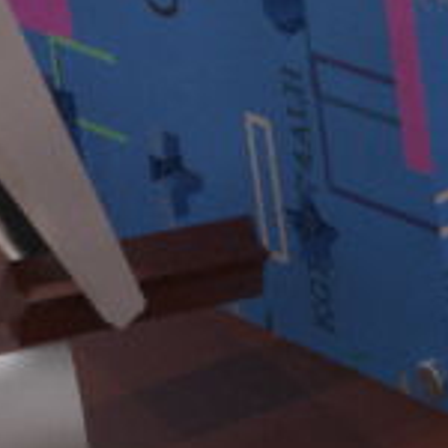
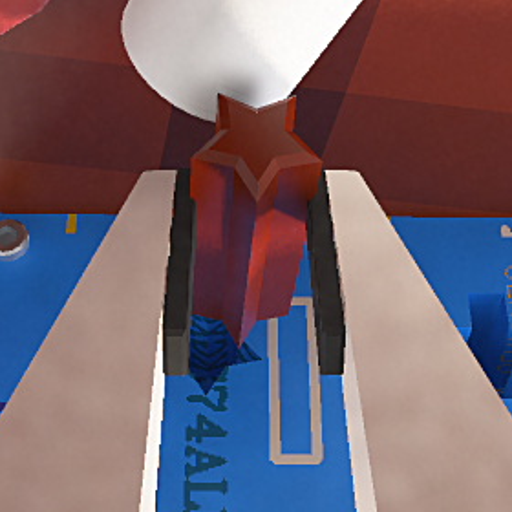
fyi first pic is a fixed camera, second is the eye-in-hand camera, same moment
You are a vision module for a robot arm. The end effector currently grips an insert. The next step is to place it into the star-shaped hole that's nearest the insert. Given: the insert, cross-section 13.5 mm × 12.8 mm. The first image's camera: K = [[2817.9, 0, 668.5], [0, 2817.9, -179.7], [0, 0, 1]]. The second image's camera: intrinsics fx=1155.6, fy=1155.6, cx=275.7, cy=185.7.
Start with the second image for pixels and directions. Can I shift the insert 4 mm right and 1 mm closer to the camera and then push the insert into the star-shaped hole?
Not yet. That move goes the wrong way. Swing the insert's rear end 10 degrees farther from the camera, pivoting on its tip. Move the insert 4 mm left and 1 mm closer to the camera. Then push it straight in.
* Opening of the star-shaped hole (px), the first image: (313, 234)
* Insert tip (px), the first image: (254, 254)
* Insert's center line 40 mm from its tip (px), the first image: (35, 299)
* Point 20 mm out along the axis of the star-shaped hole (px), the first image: (212, 276)
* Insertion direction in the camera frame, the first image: [0.73, -0.24, 0.64]
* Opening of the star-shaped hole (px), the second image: (206, 343)
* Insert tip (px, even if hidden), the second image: (238, 301)
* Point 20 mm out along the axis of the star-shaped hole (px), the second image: (206, 266)
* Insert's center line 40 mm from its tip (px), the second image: (254, 162)
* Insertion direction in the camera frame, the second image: [-0.04, 0.60, 0.80]
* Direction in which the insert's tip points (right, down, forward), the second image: [-0.07, 0.46, 0.89]
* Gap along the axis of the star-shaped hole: 9 mm
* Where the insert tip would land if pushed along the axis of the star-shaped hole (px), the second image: (237, 334)
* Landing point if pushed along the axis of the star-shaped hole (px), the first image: (299, 236)

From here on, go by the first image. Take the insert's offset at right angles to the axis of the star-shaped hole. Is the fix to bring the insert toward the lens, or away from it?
Toward the lens, 5 mm.

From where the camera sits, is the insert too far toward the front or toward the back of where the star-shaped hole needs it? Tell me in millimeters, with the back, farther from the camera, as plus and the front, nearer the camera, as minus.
+5 mm
